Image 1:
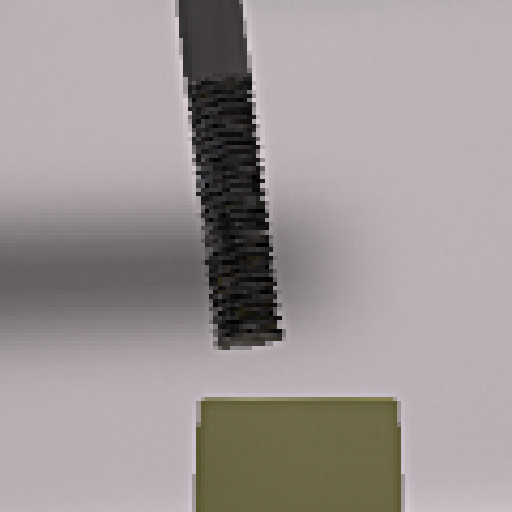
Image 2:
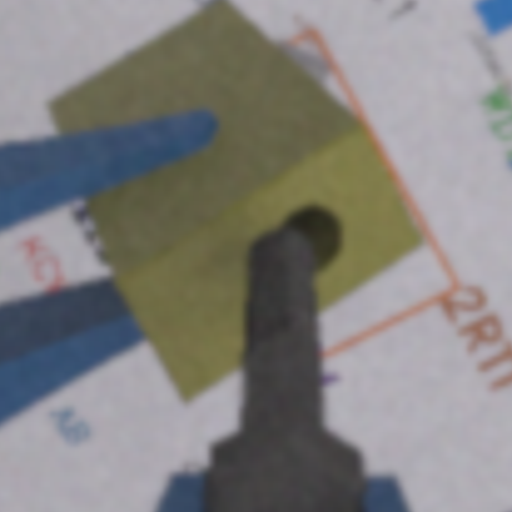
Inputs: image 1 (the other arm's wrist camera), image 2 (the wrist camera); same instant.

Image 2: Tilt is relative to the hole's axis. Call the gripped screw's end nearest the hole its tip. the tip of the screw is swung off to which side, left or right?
right
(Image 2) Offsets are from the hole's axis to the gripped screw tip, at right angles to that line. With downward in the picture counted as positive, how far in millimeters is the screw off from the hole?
-2.5 mm
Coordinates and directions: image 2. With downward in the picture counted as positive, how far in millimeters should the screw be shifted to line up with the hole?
+2.5 mm
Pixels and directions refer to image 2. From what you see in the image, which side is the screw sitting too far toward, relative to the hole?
The left
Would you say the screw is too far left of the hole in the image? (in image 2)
Yes
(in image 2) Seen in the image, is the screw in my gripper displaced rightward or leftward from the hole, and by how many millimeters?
Leftward, 6.7 mm
